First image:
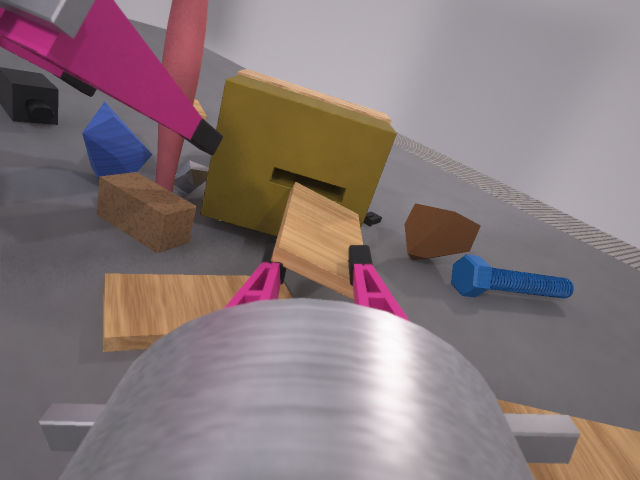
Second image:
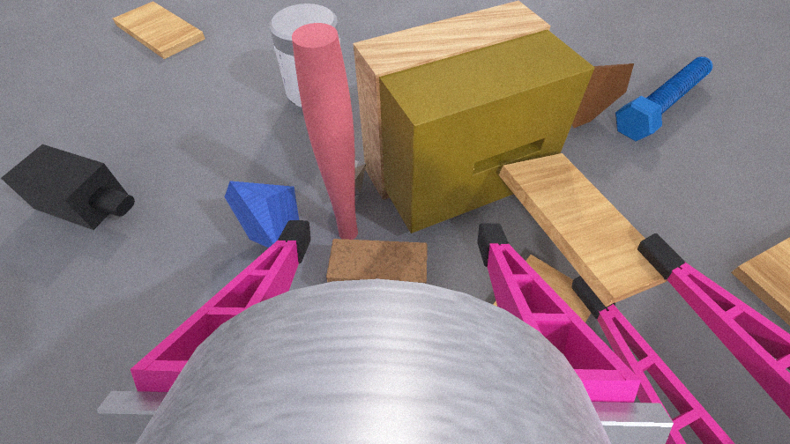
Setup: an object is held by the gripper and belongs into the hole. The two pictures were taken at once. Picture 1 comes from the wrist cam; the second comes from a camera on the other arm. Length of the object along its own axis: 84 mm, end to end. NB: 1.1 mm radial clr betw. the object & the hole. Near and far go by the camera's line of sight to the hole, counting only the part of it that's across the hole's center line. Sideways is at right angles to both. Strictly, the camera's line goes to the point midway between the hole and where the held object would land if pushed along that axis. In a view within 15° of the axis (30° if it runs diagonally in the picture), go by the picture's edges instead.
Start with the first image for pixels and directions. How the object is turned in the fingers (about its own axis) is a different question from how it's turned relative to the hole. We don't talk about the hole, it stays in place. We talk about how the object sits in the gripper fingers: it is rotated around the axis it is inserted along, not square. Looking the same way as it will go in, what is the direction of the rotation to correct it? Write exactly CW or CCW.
CCW

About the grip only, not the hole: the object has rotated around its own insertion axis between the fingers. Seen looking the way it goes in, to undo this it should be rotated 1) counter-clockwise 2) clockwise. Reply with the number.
1

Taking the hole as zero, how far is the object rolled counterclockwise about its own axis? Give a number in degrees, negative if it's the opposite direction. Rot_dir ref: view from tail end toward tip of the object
-11

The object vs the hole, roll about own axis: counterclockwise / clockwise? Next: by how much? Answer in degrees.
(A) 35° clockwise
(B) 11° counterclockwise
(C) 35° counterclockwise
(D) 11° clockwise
D

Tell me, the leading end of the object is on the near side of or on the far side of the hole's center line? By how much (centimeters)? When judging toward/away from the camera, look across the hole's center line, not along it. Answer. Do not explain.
far side, 0.79 cm

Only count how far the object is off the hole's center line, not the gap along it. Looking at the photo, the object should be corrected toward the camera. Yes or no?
Yes

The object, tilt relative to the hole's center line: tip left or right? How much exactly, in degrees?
0°

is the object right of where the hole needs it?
yes

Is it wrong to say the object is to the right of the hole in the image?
No
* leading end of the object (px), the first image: (324, 203)
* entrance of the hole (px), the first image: (308, 185)
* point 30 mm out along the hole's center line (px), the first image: (305, 203)
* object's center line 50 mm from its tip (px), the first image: (323, 240)
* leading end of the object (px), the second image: (531, 163)
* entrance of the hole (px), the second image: (509, 156)
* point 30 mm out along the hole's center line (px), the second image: (543, 195)
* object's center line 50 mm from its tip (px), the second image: (592, 232)
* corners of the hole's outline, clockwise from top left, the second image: (475, 163), (545, 138), (540, 150), (473, 175)
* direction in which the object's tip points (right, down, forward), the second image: [-0.42, -0.72, 0.55]
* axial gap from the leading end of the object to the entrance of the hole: 0.51 cm
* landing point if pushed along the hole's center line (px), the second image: (525, 157)
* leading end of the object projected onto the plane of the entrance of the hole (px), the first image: (324, 200)

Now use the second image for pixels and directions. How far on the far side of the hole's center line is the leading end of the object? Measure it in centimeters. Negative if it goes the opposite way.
1.17
